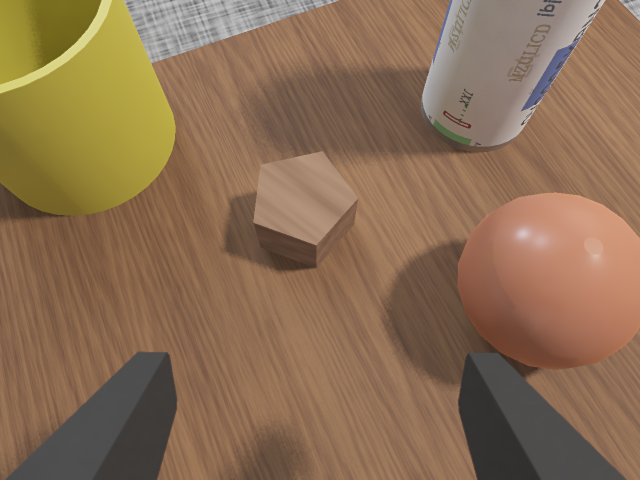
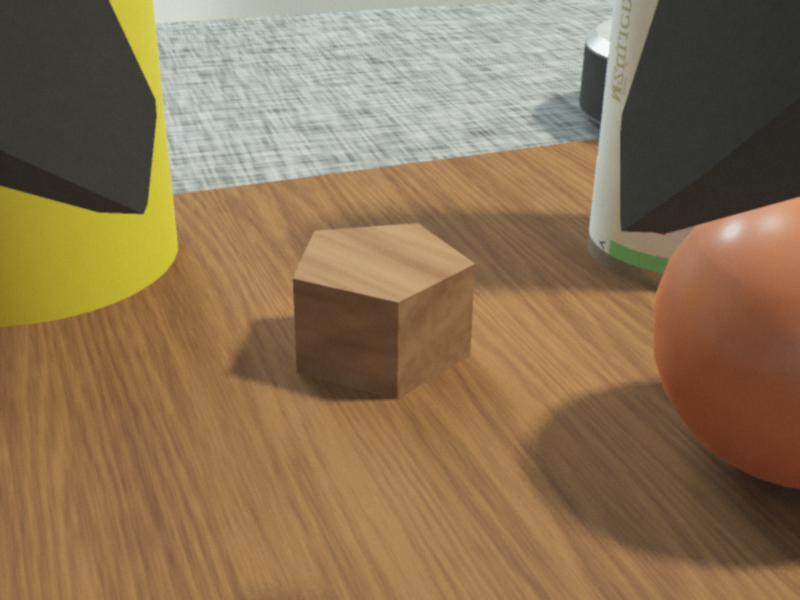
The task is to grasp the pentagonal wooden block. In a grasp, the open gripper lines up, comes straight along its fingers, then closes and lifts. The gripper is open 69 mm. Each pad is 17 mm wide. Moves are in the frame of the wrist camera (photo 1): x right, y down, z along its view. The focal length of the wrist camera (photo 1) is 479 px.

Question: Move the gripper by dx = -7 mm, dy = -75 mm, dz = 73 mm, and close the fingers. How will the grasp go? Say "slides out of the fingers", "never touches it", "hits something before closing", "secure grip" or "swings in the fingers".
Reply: never touches it

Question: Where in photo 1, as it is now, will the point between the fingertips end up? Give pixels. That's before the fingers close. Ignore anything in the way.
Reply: [301, 133]
